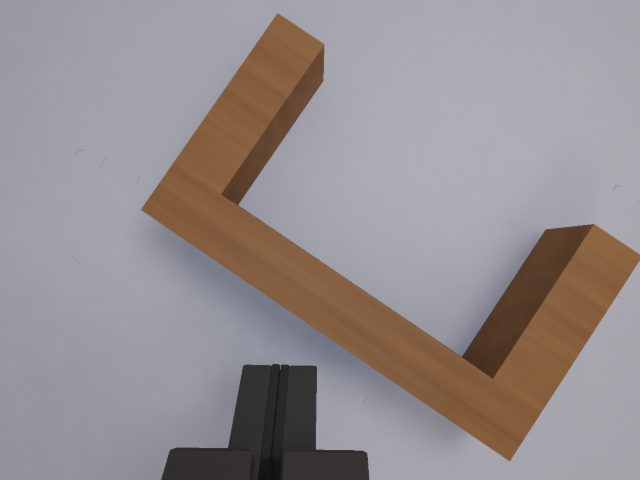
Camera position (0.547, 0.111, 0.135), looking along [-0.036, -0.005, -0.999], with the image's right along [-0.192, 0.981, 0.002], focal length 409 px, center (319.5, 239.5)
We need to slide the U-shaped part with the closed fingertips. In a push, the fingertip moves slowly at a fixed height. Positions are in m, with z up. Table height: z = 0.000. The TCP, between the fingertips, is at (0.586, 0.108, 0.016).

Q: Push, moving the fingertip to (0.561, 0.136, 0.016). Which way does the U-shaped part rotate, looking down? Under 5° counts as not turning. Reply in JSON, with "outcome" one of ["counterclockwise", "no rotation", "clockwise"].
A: {"outcome": "counterclockwise"}

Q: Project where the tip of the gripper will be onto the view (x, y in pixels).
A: (394, 316)

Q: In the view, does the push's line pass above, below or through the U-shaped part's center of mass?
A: Below it
